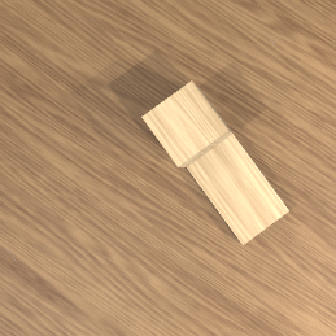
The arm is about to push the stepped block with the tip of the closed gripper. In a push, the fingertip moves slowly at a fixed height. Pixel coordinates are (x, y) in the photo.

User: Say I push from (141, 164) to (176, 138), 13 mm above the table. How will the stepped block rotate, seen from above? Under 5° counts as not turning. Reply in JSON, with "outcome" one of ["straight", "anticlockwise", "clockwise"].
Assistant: {"outcome": "clockwise"}
